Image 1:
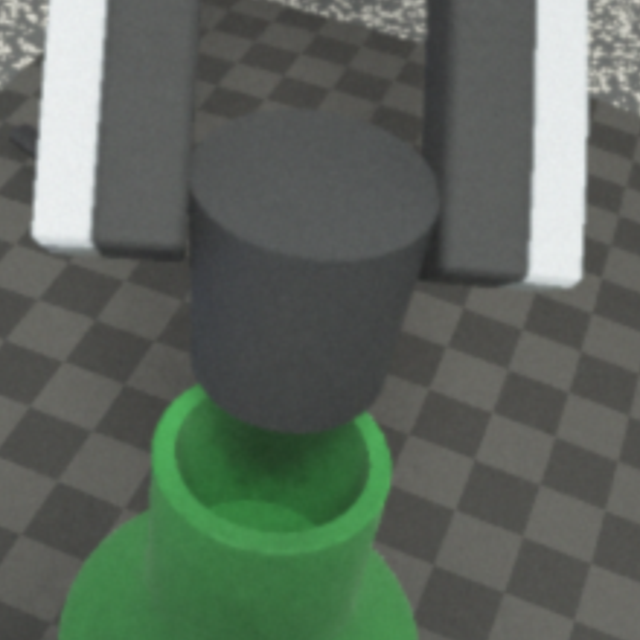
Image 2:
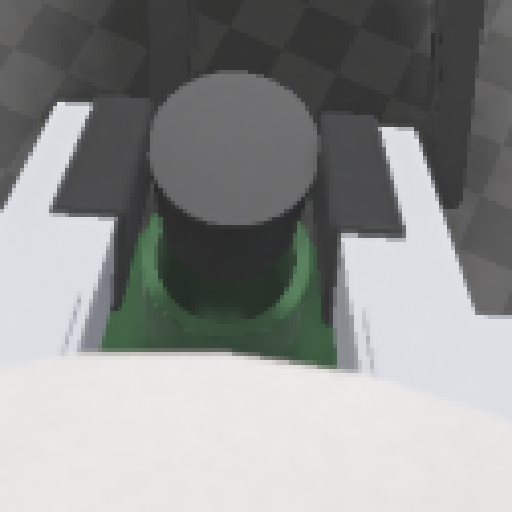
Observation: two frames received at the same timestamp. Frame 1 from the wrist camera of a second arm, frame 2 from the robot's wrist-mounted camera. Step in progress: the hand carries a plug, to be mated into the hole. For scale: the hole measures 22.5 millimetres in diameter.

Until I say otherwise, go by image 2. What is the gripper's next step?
It's lined up and straight, so guide it straight in.
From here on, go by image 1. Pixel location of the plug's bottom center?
(288, 358)
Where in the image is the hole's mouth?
(273, 453)
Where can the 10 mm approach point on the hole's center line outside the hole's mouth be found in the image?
(282, 393)
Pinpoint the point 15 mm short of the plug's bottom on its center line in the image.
(305, 247)
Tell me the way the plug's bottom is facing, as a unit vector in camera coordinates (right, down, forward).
[0.00, 0.63, 0.78]
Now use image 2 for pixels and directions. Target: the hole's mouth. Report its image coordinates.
(226, 256)
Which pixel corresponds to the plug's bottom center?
(229, 216)
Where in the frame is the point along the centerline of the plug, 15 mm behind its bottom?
(232, 173)
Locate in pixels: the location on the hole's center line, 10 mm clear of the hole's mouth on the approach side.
(227, 231)
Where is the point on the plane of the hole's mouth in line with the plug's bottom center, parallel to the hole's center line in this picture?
(226, 254)
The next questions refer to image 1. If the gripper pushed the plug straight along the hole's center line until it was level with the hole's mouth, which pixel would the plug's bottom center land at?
(273, 454)
